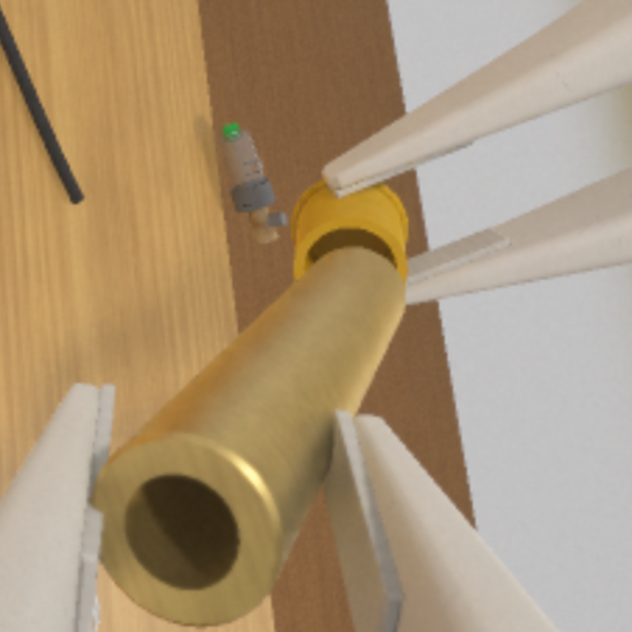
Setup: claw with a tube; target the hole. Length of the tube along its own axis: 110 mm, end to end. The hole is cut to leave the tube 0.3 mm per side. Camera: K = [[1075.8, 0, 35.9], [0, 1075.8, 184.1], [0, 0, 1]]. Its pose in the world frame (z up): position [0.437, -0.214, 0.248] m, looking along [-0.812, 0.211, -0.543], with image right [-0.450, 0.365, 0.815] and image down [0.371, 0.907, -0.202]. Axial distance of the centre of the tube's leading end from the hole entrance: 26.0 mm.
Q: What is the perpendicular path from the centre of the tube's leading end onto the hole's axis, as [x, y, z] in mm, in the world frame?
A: [0.5, 5.3, -2.0]
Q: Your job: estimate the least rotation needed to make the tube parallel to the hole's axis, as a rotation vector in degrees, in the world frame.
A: [-3, -5, 14]
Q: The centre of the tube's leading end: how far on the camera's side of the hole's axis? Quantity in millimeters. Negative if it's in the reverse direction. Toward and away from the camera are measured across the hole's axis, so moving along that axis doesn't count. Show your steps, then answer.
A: Tip at (354,295), hole at (350,269)
Gap along the axis ≈ 26.0 mm
Pushed straight in, it lands at (352,243)
Its miss has a component of 25.7 px toward the camera
Scale that way ≈ 4.54 px/mm
Offset = 25.7 / 4.54 = 5.7 mm
Final answer: 5.7
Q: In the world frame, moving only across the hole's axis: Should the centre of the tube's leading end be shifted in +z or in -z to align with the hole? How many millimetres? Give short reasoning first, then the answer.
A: Move right ≈ -0.6 mm, along [-0.22, 0.26, 0.94]
Move away from the camera ≈ 5.7 mm, along [0.06, 0.97, -0.25]
z: -0.6 × 0.94 + 5.7 × -0.25 = -2.0 mm
Final answer: -z, 2.0 mm
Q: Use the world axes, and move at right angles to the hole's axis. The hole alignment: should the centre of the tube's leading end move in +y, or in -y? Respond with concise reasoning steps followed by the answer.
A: Move right ≈ -0.6 mm, along [-0.22, 0.26, 0.94]
Move away from the camera ≈ 5.7 mm, along [0.06, 0.97, -0.25]
y: -0.6 × 0.26 + 5.7 × 0.97 = 5.4 mm
Final answer: +y
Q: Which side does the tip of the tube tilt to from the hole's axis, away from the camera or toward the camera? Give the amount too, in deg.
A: away, 13°
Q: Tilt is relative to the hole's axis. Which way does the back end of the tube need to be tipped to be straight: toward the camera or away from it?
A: The back end needs to be tipped away from the camera.
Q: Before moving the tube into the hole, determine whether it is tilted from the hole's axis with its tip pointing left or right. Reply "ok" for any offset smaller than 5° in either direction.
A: right
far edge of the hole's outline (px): (351,310)
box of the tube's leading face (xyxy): [304, 247, 405, 343]
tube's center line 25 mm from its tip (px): (332,325)
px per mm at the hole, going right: 5.1
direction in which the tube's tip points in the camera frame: [0.41, -0.10, 0.91]
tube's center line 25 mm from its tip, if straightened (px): (356,359)
